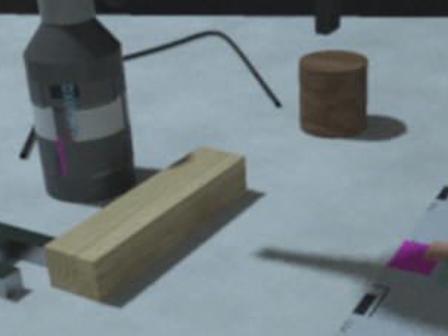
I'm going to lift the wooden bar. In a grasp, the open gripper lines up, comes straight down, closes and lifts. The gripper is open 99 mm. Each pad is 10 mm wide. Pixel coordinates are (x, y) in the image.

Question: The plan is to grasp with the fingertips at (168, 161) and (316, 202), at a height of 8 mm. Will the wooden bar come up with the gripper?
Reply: Yes.
